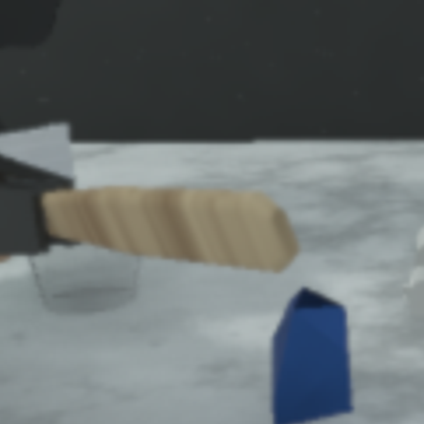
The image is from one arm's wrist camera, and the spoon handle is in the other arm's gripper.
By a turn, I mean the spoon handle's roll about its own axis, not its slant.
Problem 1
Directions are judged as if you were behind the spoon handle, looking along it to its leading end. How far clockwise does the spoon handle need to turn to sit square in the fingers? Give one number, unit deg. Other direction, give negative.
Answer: -17.8
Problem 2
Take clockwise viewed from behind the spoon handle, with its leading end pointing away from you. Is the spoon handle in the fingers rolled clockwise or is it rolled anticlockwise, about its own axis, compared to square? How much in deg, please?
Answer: Clockwise, 17.8 deg
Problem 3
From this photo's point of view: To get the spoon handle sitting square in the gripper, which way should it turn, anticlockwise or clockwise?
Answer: Clockwise
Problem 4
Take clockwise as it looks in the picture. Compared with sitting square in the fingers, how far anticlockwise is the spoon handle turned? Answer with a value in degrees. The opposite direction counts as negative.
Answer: 17.8
